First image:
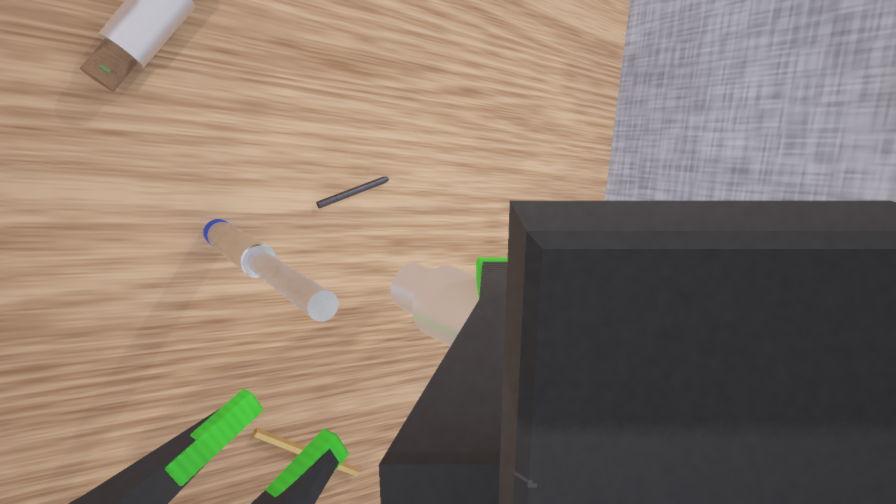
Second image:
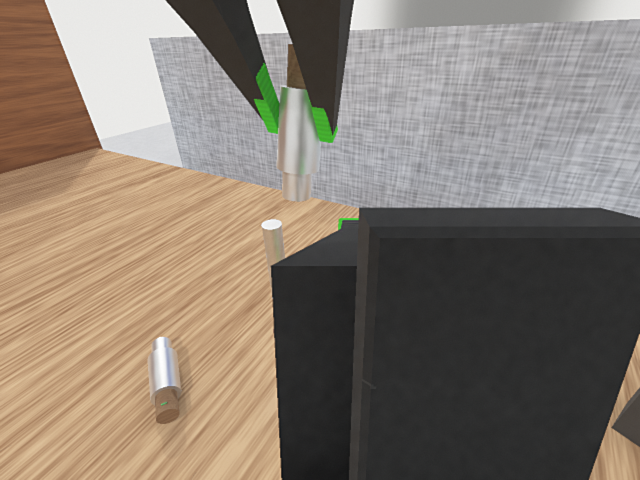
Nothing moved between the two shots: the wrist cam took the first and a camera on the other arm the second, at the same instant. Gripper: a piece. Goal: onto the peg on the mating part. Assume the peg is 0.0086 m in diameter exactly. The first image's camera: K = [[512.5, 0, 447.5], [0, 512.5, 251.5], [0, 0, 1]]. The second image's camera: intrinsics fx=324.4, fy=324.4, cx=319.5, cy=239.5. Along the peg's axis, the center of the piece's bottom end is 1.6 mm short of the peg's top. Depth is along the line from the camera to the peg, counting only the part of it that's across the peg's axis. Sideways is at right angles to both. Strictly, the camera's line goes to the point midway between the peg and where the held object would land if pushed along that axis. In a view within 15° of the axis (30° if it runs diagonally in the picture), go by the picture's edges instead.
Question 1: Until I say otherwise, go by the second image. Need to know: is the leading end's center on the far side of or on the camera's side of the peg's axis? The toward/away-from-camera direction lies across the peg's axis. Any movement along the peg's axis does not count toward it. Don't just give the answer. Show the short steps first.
The second image: leading end at [296, 196], peg at [271, 224]
The first image: leading end at [410, 285], peg at [323, 306]
Let g be the gap along the axis, d the offset away from the second image's camera, and s the offset to the right in the second image
s ≈ 12.3 mm
In the second image it looks 12.1 mm out along the axis: 0.87 g + 0.48 d - 0.02 s = 12.1
In the first image it looks -18.8 mm across the axis (down is positive): -0.97 d + 0.25 s = -18.8
Solving: g = 1.7 mm, d = 22.6 mm
So: far side
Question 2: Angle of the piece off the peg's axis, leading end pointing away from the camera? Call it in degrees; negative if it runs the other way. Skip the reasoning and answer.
-3
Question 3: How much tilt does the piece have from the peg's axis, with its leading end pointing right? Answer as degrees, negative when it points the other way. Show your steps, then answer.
Leading end at [296, 196]
50 mm back along its center line: [302, 83]
If it were straight, that would be at [287, 84]
The difference has a component of 15.7 px right
At about 2.43 px/mm, that's 15.7 / 2.43 = 6.5 mm
Its rear end leans asin(6.5 / 50) = 7° that way, so its leading end points left
So: -7
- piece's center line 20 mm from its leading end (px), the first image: [455, 306]
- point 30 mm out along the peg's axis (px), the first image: [373, 341]
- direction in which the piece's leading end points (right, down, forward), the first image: [-0.65, -0.23, 0.72]
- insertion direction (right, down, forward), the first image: [-0.56, -0.17, 0.81]
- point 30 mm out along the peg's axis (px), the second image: [263, 155]
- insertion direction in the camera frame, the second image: [0.03, 0.84, 0.54]
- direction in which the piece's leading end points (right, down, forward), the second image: [-0.09, 0.88, 0.47]
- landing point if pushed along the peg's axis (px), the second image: [296, 199]
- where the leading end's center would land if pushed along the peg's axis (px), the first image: [407, 284]
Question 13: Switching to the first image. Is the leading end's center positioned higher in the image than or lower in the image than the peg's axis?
higher
